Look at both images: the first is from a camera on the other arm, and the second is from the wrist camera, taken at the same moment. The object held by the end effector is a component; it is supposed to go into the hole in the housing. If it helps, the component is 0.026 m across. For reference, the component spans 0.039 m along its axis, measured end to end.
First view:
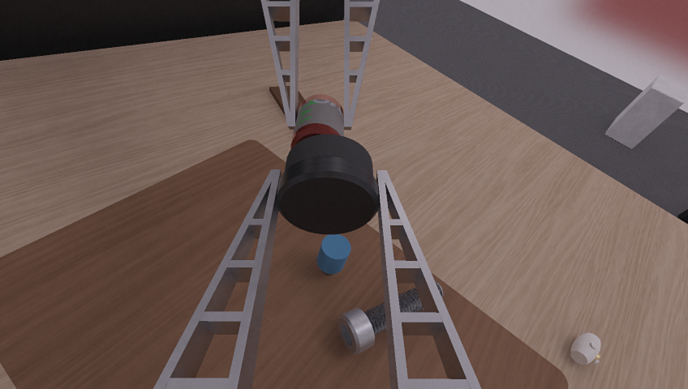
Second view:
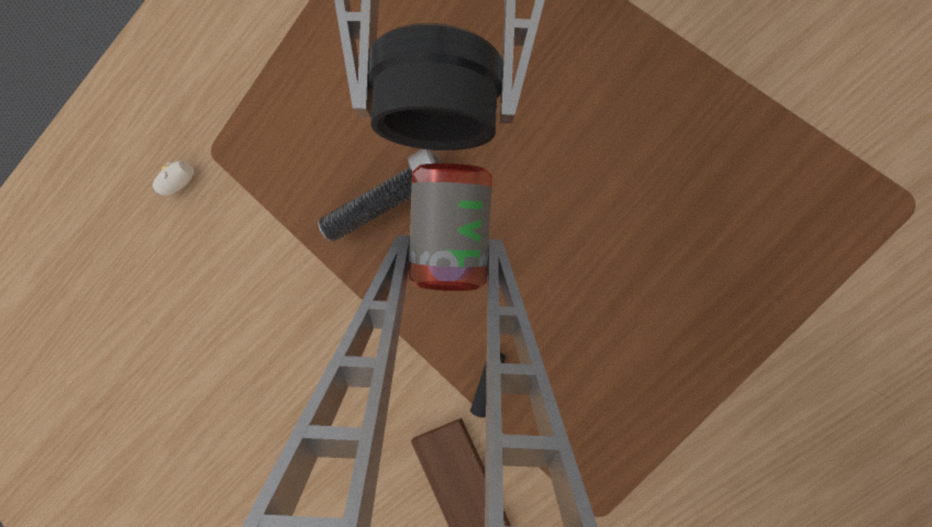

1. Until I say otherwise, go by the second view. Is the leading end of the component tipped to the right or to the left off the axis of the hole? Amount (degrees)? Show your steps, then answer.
Leading end at (452, 168)
30 mm back along its center line: (448, 259)
If it were straight, that would be at (448, 260)
The difference has a component of 0.7 px to the right
At about 3.06 px/mm, that's 0.7 / 3.06 = 0.2 mm
Its tail end leans asin(0.2 / 30) = 0° that way
So: 0 degrees
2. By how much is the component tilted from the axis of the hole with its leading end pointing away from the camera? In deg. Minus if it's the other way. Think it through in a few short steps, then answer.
If it were straight, the component would be seen about 75° from end-on
It's seen about 83° from end-on
Its tail end leans 83 - 75 = 8° further from the camera, so its leading end points nearer to the camera
So: -8
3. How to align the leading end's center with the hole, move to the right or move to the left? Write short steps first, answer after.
Leading end at (452, 168), hole at (433, 131)
Gap along the axis ≈ 11.3 mm
Pushed straight in, it lands at (454, 133)
Its miss has a component of 20.5 px to the right
Scale that way ≈ 3.09 px/mm
Offset = 20.5 / 3.09 = 6.6 mm
So: left
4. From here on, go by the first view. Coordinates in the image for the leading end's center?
(316, 152)
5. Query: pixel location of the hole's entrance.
(329, 167)
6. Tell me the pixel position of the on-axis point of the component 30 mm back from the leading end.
(320, 121)
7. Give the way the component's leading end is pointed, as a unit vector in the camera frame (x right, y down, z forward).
[-0.01, 0.68, -0.73]
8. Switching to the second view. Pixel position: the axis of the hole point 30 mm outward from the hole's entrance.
(429, 223)
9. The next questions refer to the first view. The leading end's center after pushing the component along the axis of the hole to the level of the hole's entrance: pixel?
(315, 169)
